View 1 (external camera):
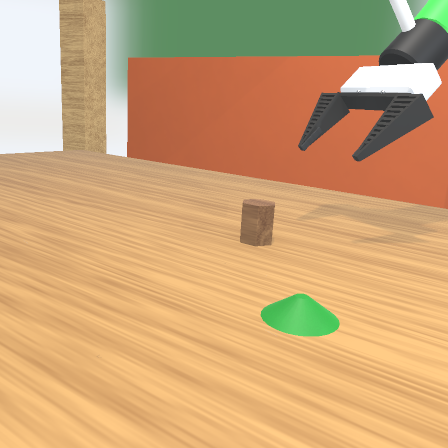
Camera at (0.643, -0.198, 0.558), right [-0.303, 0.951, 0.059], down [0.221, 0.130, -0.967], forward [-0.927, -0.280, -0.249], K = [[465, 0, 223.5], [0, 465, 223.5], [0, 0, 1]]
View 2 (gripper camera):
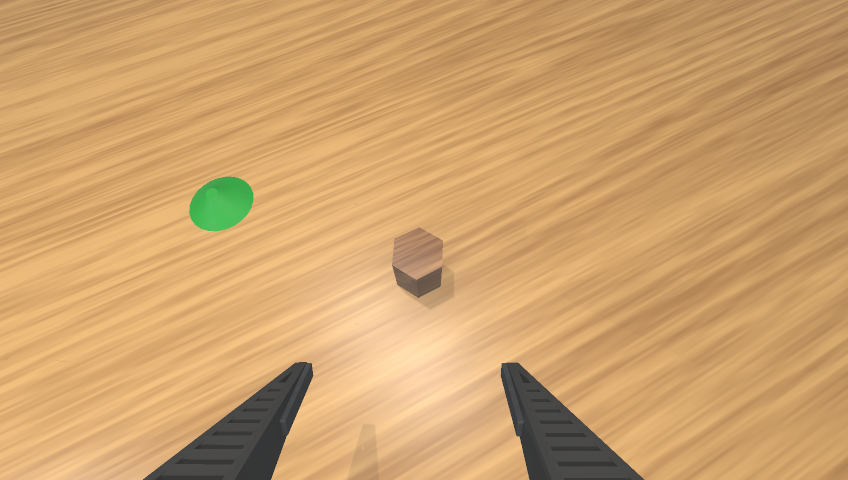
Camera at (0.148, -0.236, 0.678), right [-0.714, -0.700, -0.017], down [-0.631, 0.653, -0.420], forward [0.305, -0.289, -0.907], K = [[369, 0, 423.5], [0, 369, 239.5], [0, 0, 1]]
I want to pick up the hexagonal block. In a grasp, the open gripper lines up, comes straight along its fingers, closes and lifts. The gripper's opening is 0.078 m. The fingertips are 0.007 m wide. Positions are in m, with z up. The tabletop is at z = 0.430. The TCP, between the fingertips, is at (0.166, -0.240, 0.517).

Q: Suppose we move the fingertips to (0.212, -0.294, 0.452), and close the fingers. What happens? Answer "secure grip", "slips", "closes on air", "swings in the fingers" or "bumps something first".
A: secure grip

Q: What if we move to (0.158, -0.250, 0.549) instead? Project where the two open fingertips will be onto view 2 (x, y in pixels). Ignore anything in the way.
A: (322, 355) and (554, 355)

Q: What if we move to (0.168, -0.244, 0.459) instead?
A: (345, 371) and (484, 371)

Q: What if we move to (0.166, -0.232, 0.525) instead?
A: (290, 382) and (491, 382)

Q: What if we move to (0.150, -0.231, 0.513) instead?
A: (320, 416) and (514, 417)
